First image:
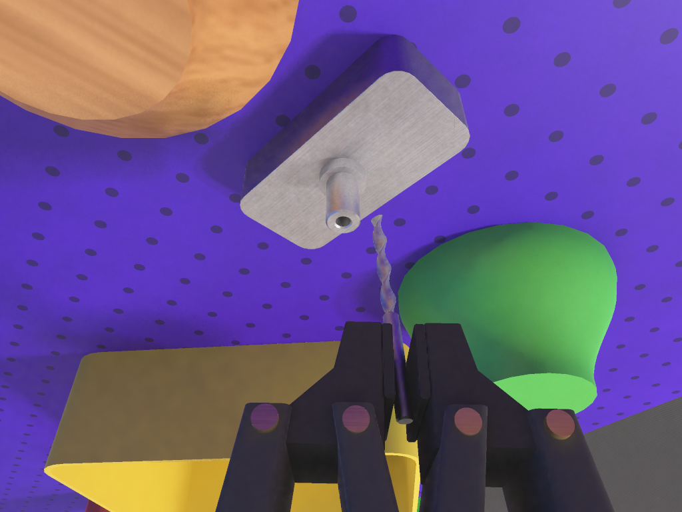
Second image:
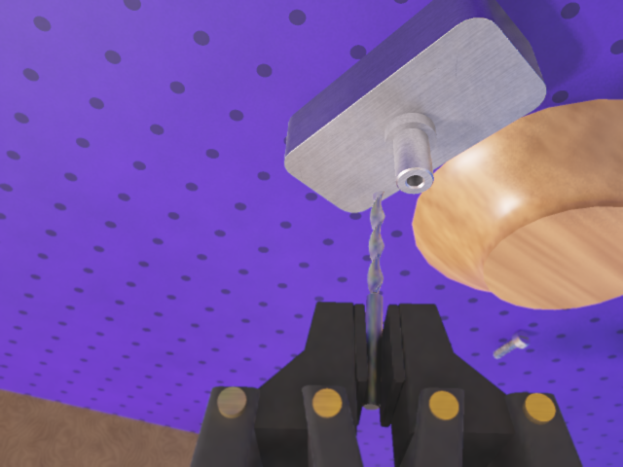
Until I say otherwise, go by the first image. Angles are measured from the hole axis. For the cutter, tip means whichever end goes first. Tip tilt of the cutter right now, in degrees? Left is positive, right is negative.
+3.1°
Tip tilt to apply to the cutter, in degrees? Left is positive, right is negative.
-3.1°
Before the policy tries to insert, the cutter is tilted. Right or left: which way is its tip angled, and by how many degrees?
Left, 3.1 degrees
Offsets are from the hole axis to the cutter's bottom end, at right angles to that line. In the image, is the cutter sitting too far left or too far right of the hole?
Right
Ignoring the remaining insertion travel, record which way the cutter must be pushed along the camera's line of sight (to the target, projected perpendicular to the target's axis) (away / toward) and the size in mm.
Away, 2.7 mm
